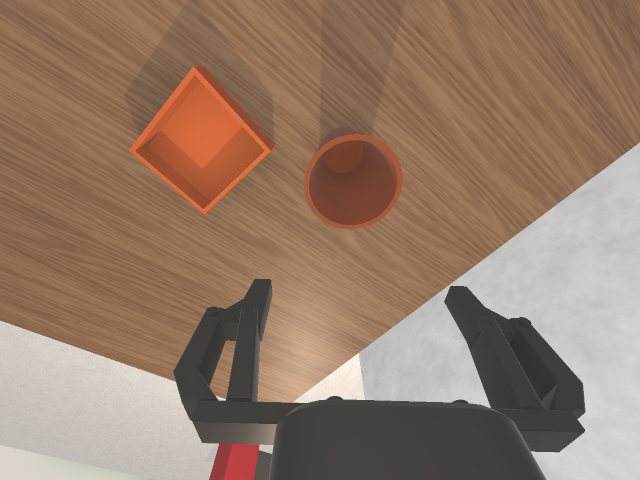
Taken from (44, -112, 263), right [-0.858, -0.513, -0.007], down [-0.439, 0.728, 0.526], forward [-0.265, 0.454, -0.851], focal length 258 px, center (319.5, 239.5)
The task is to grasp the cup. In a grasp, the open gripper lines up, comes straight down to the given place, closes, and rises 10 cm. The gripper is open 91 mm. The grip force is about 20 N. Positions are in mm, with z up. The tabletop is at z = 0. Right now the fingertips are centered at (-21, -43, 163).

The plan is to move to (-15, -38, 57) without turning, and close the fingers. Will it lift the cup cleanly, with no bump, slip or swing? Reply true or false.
false

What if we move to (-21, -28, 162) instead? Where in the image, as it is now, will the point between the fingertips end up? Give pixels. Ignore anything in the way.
(344, 306)

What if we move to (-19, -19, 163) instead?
(332, 316)

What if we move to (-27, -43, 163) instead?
(369, 295)

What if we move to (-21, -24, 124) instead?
(337, 268)

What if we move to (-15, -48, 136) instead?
(351, 248)

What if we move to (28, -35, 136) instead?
(277, 232)

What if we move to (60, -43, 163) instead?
(207, 219)

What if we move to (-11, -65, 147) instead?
(367, 234)
